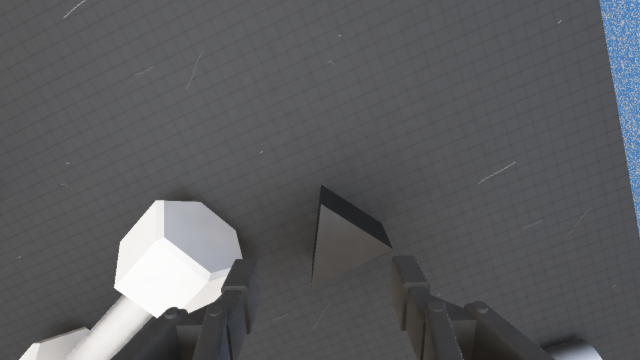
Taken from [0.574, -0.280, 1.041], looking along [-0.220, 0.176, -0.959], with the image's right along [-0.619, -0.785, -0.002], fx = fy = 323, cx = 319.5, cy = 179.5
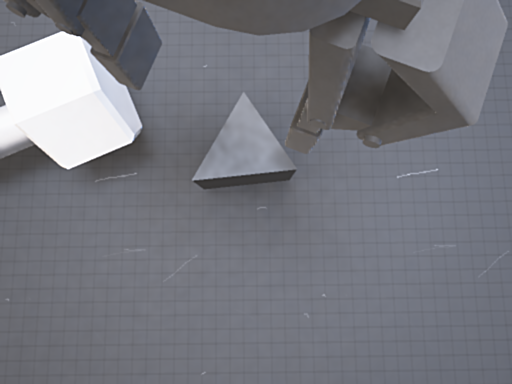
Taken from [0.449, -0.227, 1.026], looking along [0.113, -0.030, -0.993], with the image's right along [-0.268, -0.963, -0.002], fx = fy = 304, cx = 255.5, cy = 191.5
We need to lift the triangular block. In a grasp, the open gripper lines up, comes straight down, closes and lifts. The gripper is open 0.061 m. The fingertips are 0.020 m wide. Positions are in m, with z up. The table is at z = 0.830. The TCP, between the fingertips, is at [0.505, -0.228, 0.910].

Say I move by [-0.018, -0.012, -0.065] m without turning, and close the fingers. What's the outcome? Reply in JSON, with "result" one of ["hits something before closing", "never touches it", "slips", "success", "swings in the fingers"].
{"result": "success"}

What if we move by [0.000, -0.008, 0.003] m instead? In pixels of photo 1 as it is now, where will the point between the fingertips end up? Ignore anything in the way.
[339, 273]
